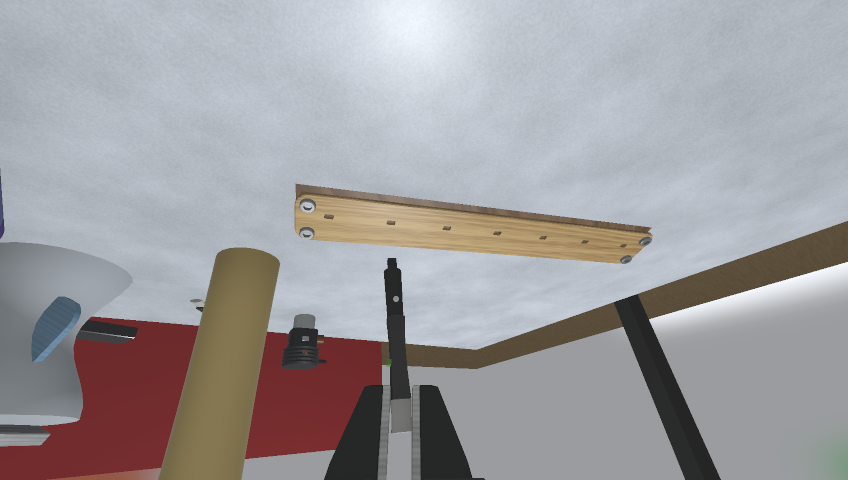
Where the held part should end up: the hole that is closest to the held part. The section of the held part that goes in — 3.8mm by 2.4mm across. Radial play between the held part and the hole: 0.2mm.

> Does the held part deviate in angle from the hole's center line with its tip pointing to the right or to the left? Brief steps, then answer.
Tip at [391, 259]
50 mm back along its center line: [399, 384]
If it were straight, that would be at [403, 377]
The difference has a component of 4.9 px to the left
At about 3.04 px/mm, that's 4.9 / 3.04 = 1.6 mm
Its tail end leans asin(1.6 / 50) = 2° that way, so its tip points to the right
Final answer: right
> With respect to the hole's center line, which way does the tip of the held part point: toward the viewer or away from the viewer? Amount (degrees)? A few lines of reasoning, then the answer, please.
Tip at [391, 259]
50 mm back along its center line: [399, 384]
If it were straight, that would be at [403, 377]
The difference has a component of 7.8 px away from the viewer
At about 1.13 px/mm, that's 7.8 / 1.13 = 6.9 mm
Its tail end leans asin(6.9 / 50) = 8° that way, so its tip points toward the viewer
Final answer: 8° toward
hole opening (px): [391, 222]
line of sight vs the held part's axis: 58°
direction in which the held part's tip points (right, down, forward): [-0.11, -0.81, 0.57]
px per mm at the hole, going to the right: 2.1
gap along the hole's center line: 23.6 mm
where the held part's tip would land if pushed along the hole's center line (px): [387, 221]
